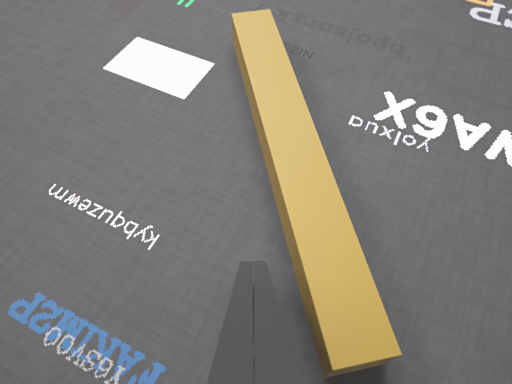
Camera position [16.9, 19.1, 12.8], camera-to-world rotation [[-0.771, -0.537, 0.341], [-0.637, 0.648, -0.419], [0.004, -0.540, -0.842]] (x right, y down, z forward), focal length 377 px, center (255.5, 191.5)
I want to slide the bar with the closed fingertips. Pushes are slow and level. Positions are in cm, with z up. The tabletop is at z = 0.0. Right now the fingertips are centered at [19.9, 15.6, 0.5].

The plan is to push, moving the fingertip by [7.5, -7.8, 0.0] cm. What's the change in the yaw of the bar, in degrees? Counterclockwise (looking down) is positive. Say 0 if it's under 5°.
0
